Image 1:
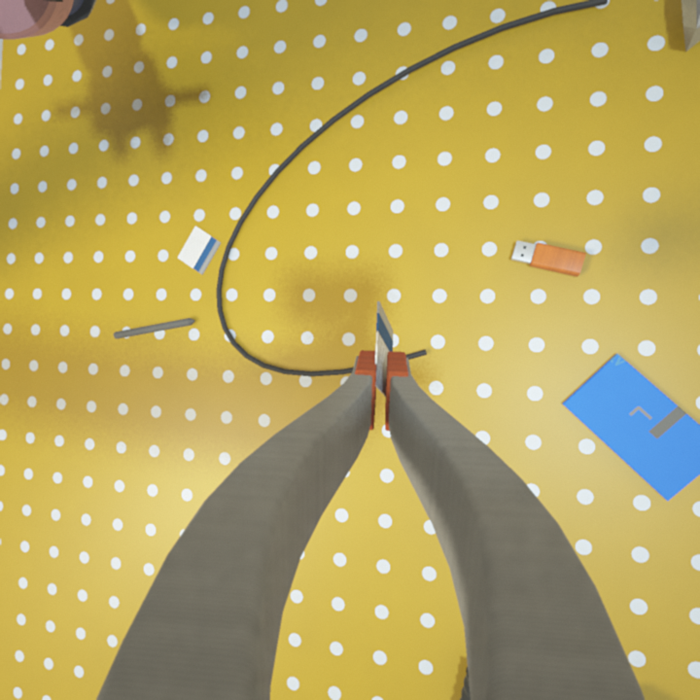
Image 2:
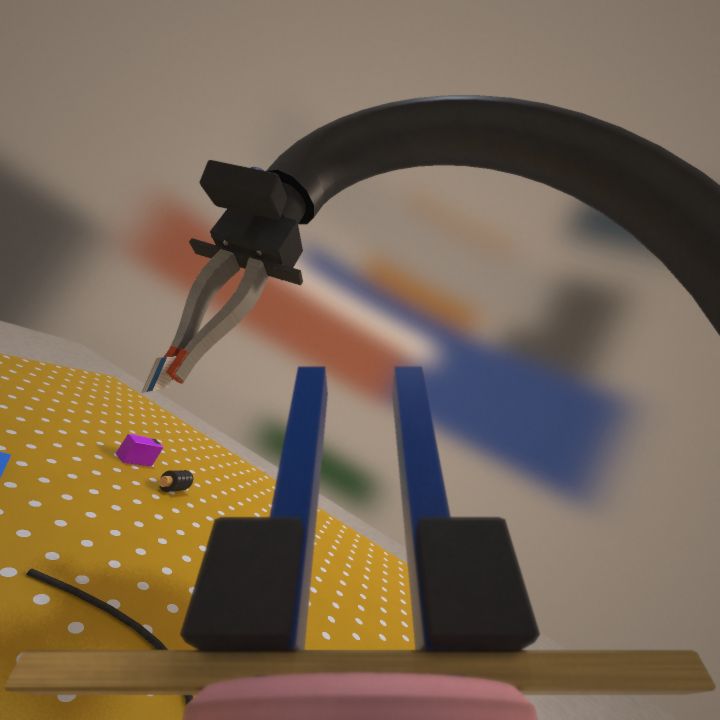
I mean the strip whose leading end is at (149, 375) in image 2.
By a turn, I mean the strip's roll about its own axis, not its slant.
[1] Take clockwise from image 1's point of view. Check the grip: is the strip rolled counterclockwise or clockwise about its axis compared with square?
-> Counterclockwise
